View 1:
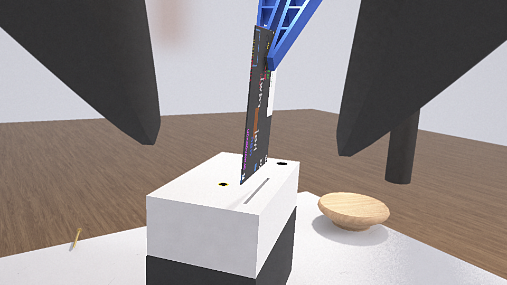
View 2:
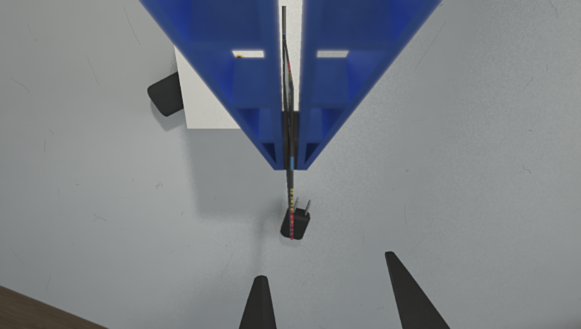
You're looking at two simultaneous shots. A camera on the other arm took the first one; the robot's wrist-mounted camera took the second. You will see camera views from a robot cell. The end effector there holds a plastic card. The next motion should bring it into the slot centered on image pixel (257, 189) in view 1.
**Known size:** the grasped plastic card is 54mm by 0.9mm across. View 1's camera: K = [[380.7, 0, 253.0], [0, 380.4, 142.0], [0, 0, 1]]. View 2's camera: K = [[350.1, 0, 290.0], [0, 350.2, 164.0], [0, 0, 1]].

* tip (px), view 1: [254, 172]
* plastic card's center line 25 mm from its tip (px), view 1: [258, 133]
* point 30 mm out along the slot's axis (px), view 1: [260, 145]
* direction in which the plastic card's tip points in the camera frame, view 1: [-0.09, 0.97, 0.22]
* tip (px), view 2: [284, 87]
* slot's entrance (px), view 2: [284, 61]
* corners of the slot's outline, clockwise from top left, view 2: [281, 6], [286, 6], [286, 109], [283, 109]
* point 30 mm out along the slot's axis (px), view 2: [283, 77]
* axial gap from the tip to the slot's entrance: 14.6 mm
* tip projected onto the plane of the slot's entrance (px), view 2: [284, 78]
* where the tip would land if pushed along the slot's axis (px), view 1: [253, 194]
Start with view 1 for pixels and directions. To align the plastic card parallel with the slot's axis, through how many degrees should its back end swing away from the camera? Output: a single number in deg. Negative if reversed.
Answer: 1
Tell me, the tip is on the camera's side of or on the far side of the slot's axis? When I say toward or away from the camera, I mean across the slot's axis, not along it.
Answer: camera's side
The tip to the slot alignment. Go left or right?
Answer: right
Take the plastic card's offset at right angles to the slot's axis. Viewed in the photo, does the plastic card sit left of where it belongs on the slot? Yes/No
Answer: Yes
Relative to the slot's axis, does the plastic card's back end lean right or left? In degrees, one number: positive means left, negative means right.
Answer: -2
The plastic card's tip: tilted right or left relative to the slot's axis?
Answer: left
